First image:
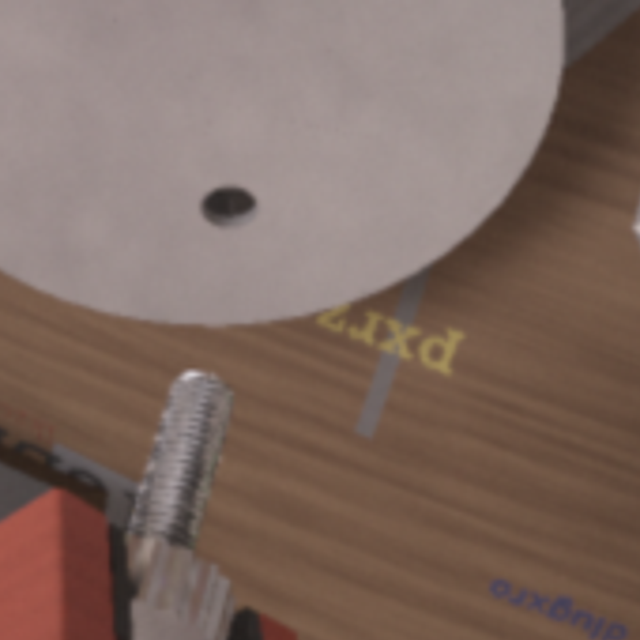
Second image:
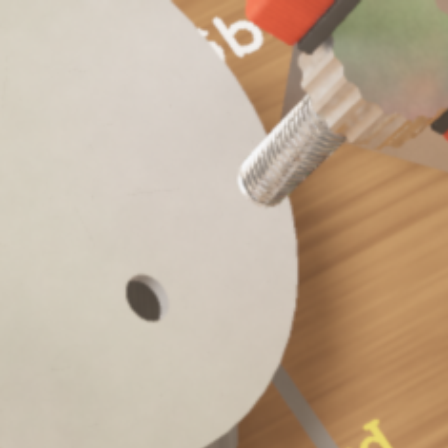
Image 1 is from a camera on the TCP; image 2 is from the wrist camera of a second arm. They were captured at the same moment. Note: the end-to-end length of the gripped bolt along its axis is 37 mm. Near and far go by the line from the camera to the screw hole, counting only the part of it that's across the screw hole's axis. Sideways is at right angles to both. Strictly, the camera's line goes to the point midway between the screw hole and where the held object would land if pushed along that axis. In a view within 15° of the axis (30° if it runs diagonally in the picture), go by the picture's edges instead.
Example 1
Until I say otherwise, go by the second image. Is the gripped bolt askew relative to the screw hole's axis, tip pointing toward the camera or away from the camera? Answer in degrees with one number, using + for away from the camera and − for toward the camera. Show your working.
If it were straight, the gripped bolt would be seen about 47° from end-on
It's seen about 38° from end-on
Its tail end leans 47 - 38 = 9° toward the camera, so its tip points away from the camera
Final answer: +9

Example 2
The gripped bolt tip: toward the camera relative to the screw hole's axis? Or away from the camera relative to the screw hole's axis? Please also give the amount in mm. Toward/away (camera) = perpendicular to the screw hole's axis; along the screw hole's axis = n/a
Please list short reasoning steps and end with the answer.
The second image: tip at (261, 182), screw hole at (147, 298)
The first image: tip at (203, 393), screw hole at (229, 207)
Let g be the gap along the axis, d the offset away from the second image's camera, and s the offset downward in the second image
s ≈ -2.9 mm
In the second image it looks 22.7 mm out along the axis: 0.67 g + 0.75 d + 0.01 s = 22.7
In the first image it looks -2.5 mm across the axis (right is positive): 0.99 d + 0.13 s = -2.5
Solving: g = 36.3 mm, d = -2.1 mm
Final answer: toward, 2.1 mm
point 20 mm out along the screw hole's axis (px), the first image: (226, 309)
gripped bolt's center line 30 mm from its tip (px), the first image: (144, 594)
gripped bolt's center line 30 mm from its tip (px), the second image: (370, 74)
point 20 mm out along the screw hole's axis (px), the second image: (216, 243)
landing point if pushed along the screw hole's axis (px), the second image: (128, 289)
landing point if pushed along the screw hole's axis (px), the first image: (212, 193)
